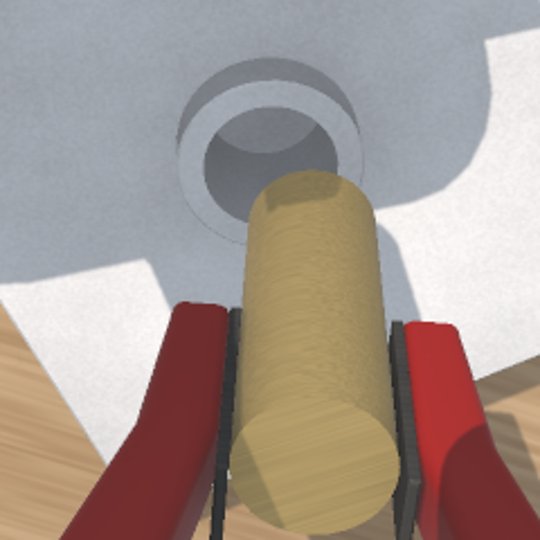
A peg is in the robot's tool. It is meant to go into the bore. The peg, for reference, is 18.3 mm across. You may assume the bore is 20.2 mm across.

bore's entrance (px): [270, 167]
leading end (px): [312, 226]
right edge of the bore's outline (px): [337, 159]
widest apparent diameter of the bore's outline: 135 px
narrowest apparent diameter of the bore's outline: 119 px
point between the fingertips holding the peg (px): [313, 346]
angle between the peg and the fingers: 0.6 degrees
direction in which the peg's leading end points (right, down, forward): [0.02, -0.38, 0.93]
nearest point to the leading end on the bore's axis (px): [274, 203]
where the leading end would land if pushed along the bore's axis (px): [306, 190]
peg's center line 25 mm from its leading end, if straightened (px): [327, 329]

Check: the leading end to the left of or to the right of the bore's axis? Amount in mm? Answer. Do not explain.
4.9 mm right

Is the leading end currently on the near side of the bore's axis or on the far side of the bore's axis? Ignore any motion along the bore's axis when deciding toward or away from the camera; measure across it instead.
far side

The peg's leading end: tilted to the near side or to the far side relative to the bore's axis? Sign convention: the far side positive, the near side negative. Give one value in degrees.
+0.6

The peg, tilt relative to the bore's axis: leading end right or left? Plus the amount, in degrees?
4.1 degrees right
